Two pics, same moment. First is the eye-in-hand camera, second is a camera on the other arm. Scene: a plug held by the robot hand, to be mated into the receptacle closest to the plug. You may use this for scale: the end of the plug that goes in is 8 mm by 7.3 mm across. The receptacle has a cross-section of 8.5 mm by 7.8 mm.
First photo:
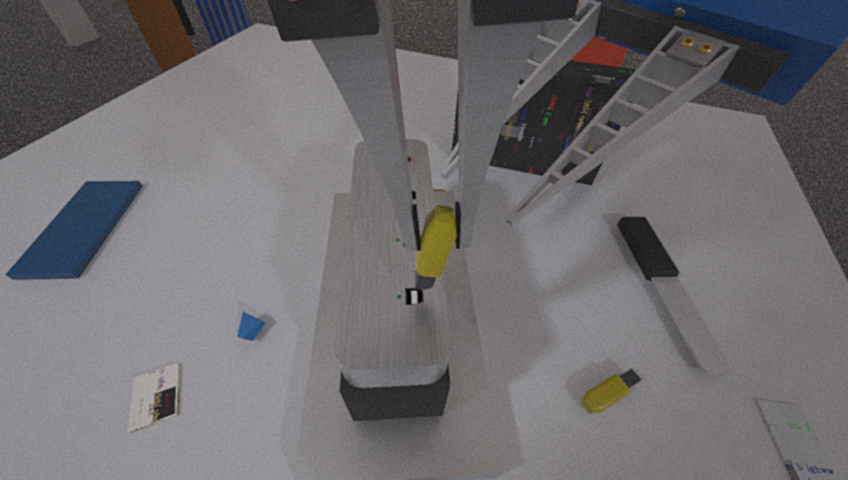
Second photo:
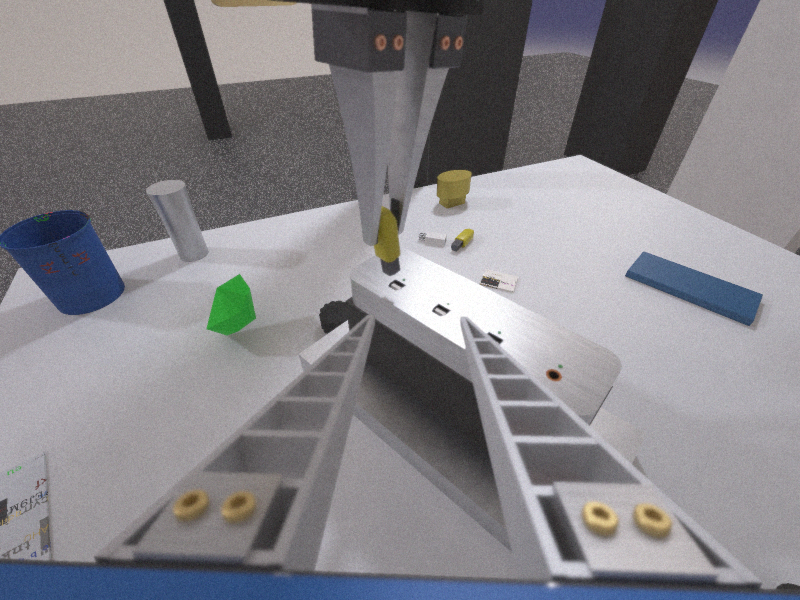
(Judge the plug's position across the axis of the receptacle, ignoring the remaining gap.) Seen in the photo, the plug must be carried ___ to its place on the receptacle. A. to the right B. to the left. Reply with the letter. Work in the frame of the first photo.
B

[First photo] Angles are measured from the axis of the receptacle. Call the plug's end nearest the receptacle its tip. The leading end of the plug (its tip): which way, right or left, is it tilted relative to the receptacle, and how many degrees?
Left, 8.5°
